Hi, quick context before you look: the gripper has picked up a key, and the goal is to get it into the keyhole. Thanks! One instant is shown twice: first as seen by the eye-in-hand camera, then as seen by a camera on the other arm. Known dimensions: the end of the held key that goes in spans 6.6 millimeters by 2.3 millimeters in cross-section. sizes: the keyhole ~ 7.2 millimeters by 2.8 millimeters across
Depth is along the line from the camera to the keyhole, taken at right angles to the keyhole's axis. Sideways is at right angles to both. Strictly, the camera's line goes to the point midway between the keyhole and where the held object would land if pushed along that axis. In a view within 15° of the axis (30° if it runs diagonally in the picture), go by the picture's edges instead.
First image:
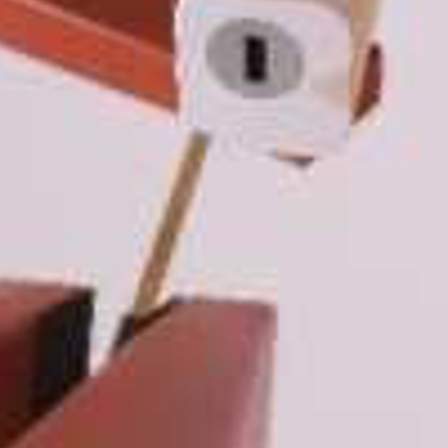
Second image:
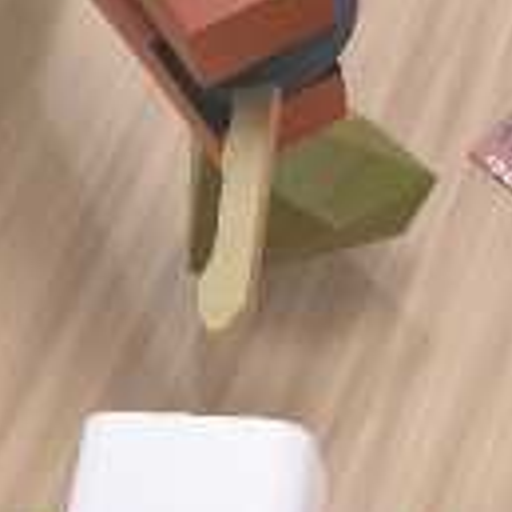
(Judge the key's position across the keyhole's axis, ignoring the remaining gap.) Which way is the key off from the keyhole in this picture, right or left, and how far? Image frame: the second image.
Right, 1.7 mm
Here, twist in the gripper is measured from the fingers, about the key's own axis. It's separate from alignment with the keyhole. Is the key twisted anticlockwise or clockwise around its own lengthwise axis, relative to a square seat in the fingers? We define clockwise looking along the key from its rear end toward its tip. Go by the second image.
Clockwise
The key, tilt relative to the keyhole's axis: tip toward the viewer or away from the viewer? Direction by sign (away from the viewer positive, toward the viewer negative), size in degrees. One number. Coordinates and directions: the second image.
-1
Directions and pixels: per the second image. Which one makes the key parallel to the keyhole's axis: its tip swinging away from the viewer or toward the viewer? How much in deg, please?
1° away
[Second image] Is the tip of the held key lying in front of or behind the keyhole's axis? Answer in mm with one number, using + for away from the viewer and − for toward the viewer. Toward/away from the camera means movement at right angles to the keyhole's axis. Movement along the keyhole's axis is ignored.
-4.7
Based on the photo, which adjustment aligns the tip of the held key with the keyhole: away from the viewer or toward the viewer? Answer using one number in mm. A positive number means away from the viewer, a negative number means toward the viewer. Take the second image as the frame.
4.7
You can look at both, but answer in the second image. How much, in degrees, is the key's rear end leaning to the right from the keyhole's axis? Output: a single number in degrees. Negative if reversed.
-1
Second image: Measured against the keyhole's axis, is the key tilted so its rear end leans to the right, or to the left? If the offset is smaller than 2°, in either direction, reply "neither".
neither
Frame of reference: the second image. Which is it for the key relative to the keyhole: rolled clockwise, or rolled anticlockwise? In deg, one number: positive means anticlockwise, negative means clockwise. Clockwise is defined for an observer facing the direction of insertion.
-16
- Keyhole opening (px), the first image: [255, 59]
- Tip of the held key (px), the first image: [200, 138]
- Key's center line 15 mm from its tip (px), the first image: [171, 223]
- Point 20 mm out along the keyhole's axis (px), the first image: [220, 165]
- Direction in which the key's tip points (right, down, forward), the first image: [0.06, -0.60, 0.79]
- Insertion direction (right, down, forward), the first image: [0.07, -0.62, 0.78]
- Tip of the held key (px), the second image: [220, 333]
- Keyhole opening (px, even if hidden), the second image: [185, 448]
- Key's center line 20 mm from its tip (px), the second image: [240, 186]
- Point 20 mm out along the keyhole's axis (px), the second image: [211, 292]
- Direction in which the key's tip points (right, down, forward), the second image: [-0.02, 0.90, -0.44]
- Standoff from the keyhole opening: 12.6 mm
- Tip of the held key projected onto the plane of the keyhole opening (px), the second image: [203, 435]
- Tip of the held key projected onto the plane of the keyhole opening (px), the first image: [223, 73]
